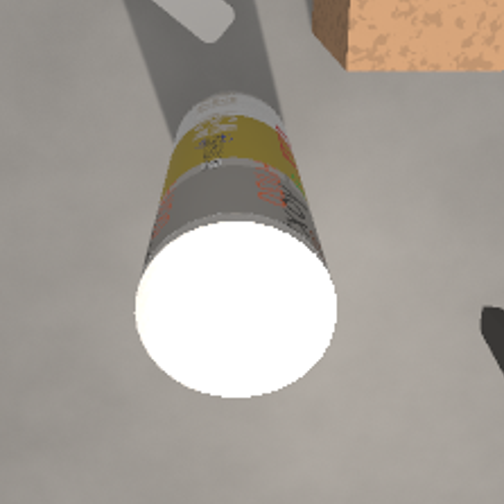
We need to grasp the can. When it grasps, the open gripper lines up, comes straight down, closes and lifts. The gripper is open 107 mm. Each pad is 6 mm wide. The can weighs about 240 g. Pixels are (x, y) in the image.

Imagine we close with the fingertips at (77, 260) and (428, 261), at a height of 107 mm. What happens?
It's held firmly, and lifts cleanly.
